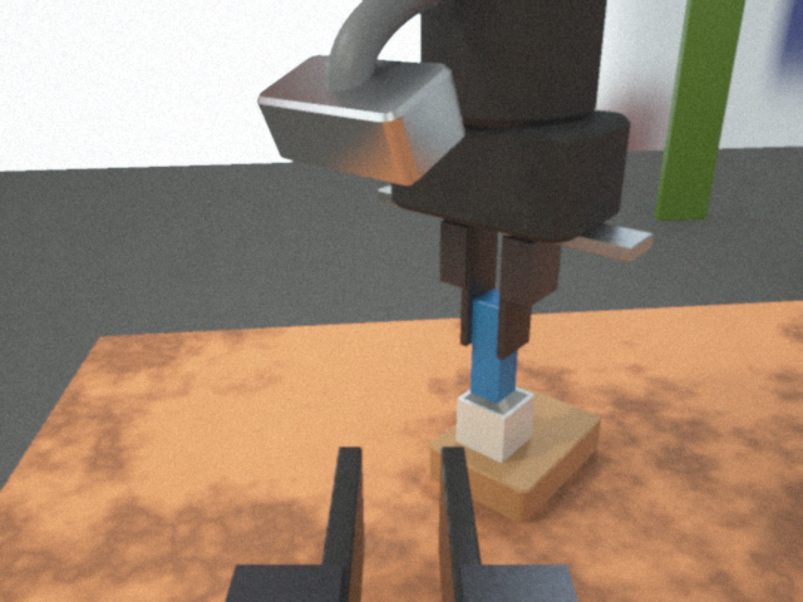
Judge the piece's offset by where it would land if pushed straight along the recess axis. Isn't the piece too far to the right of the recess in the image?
No
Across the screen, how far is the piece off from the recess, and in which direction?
1.7 mm to the left
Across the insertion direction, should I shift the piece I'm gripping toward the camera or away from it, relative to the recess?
I should shift it away from the camera.
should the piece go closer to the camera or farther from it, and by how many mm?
farther from the camera, 3.1 mm
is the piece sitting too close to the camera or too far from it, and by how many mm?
too close to the camera, 3.1 mm
